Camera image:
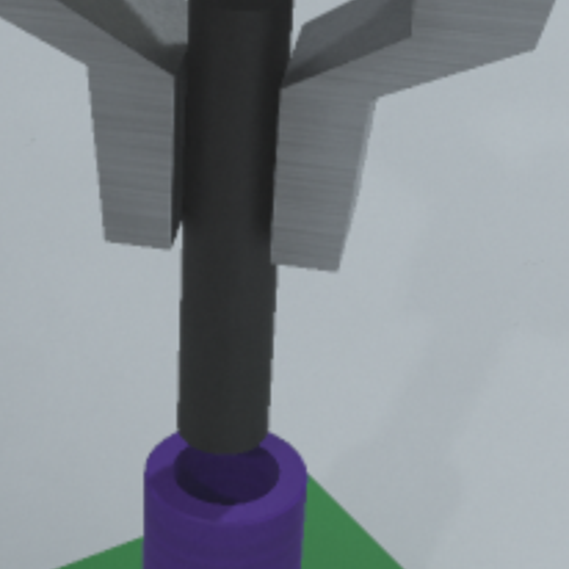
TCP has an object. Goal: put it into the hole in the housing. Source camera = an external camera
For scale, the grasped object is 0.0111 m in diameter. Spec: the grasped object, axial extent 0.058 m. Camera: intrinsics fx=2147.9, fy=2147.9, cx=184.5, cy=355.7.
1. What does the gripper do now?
It's lined up and straight, so push it straight in.
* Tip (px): (222, 426)
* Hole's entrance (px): (226, 470)
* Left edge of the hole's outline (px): (172, 468)
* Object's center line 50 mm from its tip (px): (238, 58)
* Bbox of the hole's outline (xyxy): [172, 437, 279, 504]
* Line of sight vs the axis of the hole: 50.9°
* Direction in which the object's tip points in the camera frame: [-0.02, 0.81, 0.59]
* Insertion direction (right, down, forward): [-0.02, 0.81, 0.59]
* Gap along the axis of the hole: 6.7 mm
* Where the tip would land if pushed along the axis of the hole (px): (220, 468)
